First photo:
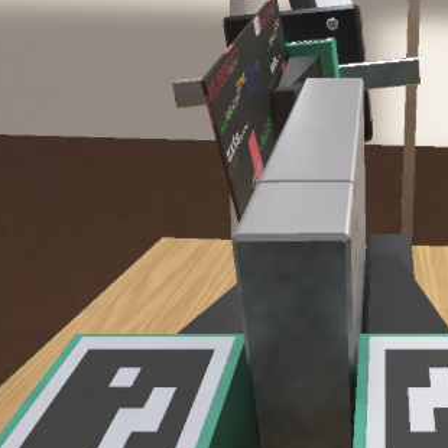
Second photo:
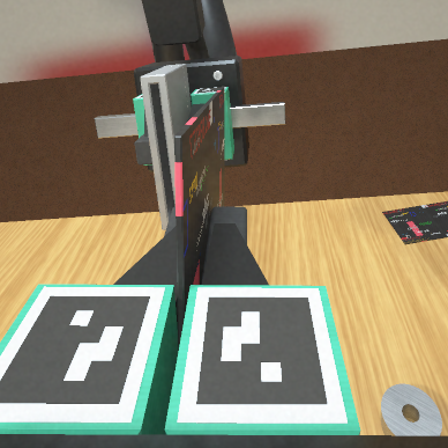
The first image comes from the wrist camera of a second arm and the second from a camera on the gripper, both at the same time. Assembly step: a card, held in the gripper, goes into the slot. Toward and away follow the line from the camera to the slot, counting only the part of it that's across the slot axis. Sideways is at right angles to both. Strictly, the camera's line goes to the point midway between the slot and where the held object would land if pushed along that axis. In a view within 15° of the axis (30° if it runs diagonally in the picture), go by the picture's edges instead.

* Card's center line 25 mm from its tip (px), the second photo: [217, 187]
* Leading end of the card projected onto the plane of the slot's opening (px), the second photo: [226, 150]
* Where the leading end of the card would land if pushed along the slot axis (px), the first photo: [211, 235]
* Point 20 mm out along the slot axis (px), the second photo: [149, 175]

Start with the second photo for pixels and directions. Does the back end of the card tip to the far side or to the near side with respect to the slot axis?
Near side

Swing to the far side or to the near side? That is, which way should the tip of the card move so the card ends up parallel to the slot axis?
Near side

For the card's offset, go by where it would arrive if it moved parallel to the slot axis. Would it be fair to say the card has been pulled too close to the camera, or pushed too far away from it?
pulled
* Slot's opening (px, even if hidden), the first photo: [340, 235]
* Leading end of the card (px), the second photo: [223, 164]
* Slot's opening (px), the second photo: [163, 156]

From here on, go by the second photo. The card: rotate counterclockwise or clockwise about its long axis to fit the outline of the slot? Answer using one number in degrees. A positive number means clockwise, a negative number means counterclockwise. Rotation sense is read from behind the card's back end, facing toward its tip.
-5
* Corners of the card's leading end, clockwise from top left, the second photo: [221, 90], [224, 90], [224, 234], [222, 234]
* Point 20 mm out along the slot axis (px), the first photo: [346, 183]
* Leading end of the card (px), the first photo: [232, 195]

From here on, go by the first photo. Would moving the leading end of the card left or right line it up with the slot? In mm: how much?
Right, 23 mm
